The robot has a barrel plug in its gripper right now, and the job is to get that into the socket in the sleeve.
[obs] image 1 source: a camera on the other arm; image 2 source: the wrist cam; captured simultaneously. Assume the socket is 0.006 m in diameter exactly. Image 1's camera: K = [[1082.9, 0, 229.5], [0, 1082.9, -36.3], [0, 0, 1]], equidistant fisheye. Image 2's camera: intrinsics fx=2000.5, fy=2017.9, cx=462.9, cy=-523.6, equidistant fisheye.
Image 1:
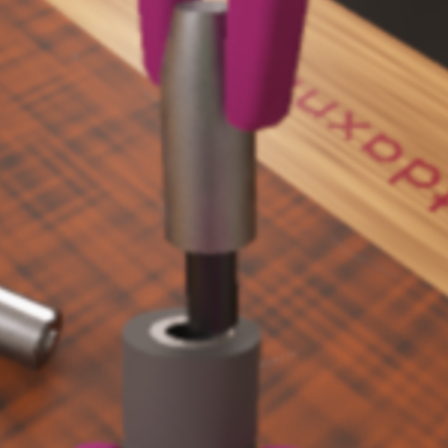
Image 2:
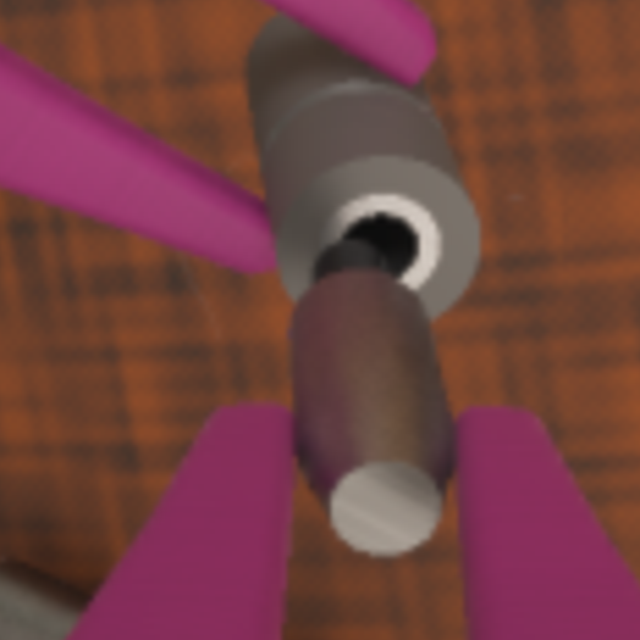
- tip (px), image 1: [212, 328]
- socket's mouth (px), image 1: [191, 331]
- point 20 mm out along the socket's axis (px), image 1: [195, 153]
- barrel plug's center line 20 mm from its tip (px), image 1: [209, 152]
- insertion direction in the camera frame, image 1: [-0.02, 1.00, 0.05]
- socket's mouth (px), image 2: [379, 248]
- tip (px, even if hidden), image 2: [349, 270]
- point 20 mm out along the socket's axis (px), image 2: [421, 390]
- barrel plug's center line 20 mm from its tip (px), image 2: [368, 392]
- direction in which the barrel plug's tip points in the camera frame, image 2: [-0.11, -0.01, 0.99]
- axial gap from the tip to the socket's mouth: 1.0 mm
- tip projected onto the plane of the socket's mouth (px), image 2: [348, 263]
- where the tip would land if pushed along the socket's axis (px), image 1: [212, 336]
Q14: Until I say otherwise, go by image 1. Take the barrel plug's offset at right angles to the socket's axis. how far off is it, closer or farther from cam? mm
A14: closer, 1.2 mm
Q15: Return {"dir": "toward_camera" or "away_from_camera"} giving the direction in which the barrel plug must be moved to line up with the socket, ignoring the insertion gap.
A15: {"dir": "away_from_camera"}
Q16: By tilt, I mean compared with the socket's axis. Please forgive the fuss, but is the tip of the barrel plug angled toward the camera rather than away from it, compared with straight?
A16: No
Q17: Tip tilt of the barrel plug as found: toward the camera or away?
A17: As found, the tip is tilted 6° away from the camera.
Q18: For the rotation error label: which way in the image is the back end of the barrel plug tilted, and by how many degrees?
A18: Left, 2°
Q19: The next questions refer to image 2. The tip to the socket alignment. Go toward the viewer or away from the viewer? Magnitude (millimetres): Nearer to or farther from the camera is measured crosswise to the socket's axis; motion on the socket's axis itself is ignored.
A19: 0.6 mm toward
